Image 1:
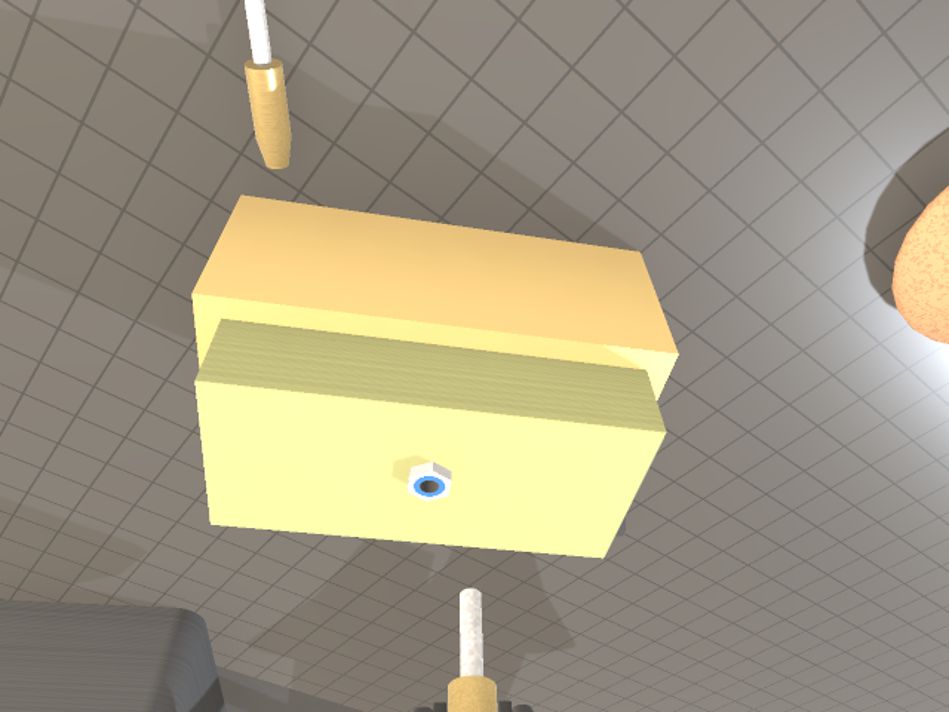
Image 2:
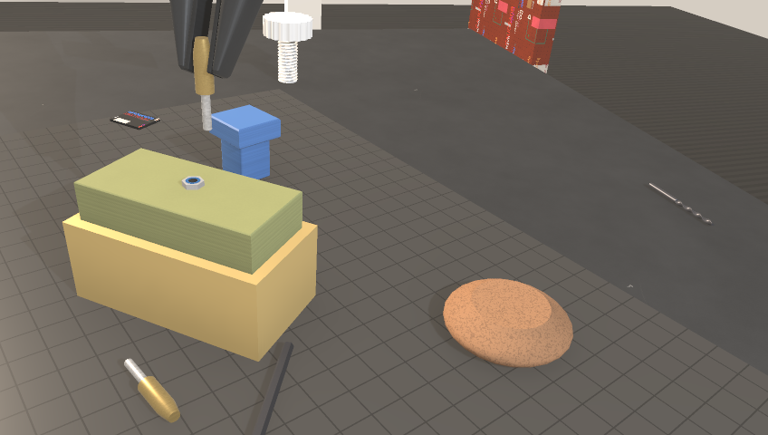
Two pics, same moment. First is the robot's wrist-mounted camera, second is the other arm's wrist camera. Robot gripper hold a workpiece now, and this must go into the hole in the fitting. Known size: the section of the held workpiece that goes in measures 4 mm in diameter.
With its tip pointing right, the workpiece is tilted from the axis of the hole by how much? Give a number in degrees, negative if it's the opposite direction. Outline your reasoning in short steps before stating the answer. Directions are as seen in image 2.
Tip at (207, 129)
30 mm back along its center line: (203, 65)
If it were straight, that would be at (203, 65)
The difference has a component of 0.0 px right
At about 2.39 px/mm, that's 0.0 / 2.39 = 0.0 mm
Its rear end leans asin(0.0 / 30) = 0° that way
Final answer: 0
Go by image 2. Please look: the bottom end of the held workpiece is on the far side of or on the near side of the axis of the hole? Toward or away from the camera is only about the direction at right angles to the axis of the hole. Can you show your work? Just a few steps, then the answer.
Image 2: tip at (207, 129), hole at (192, 180)
Image 1: tip at (470, 591), hole at (429, 486)
Let g be the gap along the axis, d the offset away from image 2's camera, and s the offset to the right in image 2
s ≈ 8.3 mm
In image 2 it looks 22.6 mm out along the axis: 0.89 g + 0.45 d - 0.01 s = 22.6
In image 1 it looks 19.3 mm out along the axis: 0.77 g - 0.54 d - 0.33 s = 19.3
Solving: g = 26.8 mm, d = -2.6 mm
Final answer: near side
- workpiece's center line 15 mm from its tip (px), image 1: (471, 669)
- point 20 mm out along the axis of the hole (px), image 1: (426, 565)
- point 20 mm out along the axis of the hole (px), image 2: (189, 141)
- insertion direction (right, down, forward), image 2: [-0.08, 0.86, 0.50]
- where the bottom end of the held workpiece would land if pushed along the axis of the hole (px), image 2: (211, 182)
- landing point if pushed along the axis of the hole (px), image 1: (468, 481)
